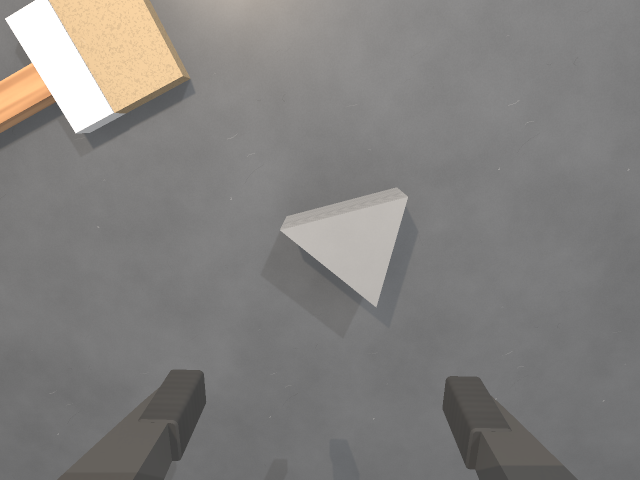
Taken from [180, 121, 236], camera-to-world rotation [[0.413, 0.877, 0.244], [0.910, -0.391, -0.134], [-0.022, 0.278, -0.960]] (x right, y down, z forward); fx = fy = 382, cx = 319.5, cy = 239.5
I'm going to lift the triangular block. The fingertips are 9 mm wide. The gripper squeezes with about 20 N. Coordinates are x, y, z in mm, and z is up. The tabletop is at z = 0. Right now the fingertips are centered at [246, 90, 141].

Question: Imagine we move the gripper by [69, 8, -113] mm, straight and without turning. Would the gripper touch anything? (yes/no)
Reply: no

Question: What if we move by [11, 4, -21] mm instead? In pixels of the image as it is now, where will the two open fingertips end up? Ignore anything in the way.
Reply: [249, 368] and [446, 372]

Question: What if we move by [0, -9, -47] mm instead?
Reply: [221, 320] and [389, 324]

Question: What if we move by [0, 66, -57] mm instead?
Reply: [386, 243] and [556, 246]

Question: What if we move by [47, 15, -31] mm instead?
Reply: [319, 416] and [496, 420]

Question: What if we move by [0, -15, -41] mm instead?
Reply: [204, 334] and [377, 338]

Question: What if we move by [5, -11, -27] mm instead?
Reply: [208, 360] and [396, 364]

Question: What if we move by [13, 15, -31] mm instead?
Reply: [282, 347] and [468, 351]
